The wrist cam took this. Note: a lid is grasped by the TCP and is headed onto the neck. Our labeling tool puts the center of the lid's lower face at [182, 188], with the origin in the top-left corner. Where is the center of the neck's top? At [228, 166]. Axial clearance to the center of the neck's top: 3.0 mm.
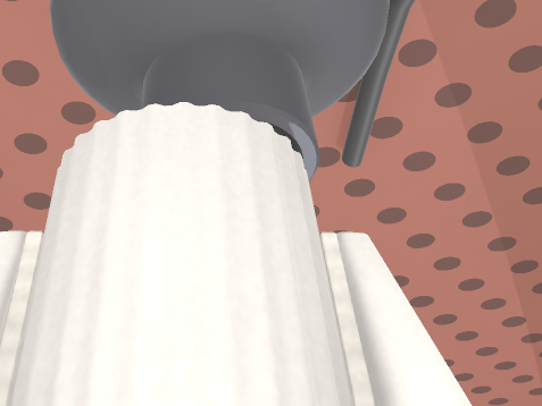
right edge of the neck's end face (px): [316, 164]
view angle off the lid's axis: 54.7°
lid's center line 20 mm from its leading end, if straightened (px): [181, 380]
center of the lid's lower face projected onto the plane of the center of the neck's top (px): [182, 167]
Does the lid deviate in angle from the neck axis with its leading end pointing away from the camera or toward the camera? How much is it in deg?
away, 1.0°
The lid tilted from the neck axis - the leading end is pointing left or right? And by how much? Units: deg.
0.0°
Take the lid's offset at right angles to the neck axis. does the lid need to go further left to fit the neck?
no
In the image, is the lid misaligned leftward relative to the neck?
Yes
